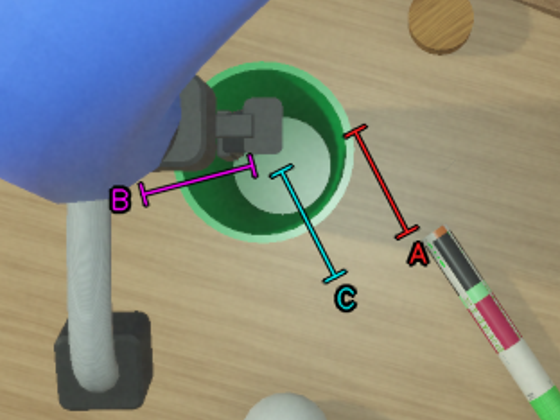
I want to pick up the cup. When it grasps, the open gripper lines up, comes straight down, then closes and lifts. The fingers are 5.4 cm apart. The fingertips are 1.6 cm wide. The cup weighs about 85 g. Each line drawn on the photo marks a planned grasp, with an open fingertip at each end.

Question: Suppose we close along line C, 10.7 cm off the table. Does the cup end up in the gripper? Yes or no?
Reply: Yes
